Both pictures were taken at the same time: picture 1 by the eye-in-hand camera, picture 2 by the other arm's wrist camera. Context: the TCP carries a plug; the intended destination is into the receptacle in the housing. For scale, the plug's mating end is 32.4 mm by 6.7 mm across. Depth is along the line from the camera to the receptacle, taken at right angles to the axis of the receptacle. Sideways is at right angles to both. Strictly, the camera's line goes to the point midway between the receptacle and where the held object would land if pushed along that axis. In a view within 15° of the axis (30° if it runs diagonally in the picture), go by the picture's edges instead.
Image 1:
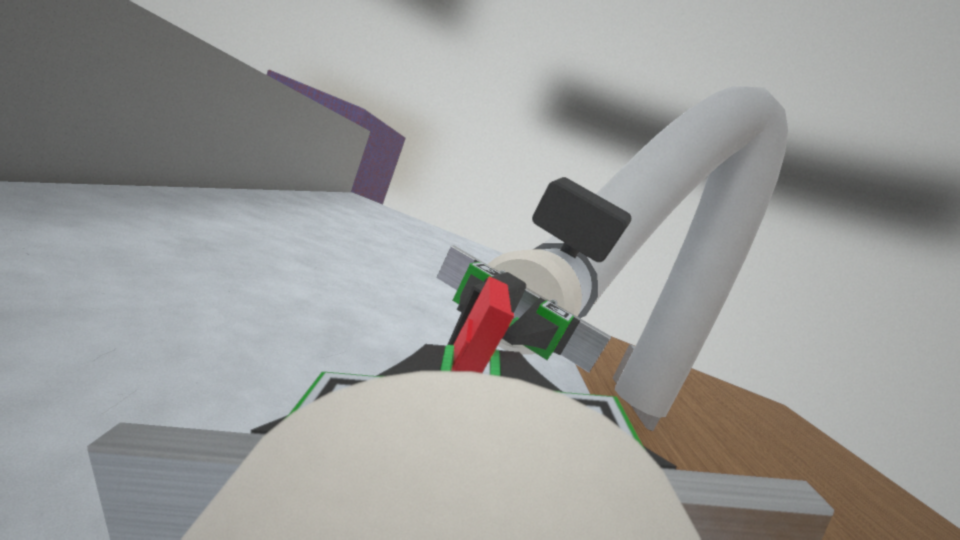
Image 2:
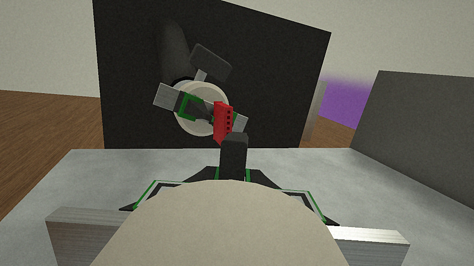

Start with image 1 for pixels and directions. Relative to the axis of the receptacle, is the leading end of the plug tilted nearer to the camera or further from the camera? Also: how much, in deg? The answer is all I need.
further, 20°

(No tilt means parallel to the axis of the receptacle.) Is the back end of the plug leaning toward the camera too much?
Yes
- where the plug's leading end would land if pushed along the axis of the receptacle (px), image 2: (224, 133)
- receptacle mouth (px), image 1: (466, 328)

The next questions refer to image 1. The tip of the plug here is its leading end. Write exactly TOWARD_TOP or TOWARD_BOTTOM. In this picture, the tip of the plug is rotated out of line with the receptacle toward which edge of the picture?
TOWARD_TOP

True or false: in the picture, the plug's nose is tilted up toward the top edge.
True

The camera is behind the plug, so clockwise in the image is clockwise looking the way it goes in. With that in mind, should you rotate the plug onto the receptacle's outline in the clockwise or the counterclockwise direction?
Rotate it in the counterclockwise direction.

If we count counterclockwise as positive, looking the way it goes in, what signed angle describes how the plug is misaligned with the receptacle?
-3°
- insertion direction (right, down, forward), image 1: [0.48, -0.13, 0.87]
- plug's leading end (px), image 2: (228, 128)
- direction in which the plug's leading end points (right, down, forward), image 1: [0.02, -0.28, 0.96]
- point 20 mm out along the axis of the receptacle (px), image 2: (239, 150)
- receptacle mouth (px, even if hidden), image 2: (237, 158)
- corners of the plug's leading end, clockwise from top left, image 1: (489, 276), (507, 284), (465, 362), (448, 354)

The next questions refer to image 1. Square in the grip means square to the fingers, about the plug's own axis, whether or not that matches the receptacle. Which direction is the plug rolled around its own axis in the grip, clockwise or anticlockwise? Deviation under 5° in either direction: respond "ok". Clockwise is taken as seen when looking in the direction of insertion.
clockwise
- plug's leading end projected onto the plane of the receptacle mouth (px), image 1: (501, 308)
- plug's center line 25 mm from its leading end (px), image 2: (218, 121)
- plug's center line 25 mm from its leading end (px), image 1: (474, 357)
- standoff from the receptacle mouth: 19.3 mm
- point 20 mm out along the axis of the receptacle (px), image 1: (438, 342)

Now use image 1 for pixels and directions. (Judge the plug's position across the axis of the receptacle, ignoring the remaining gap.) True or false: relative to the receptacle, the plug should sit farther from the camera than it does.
True

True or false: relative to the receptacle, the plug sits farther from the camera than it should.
False
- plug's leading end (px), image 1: (477, 320)
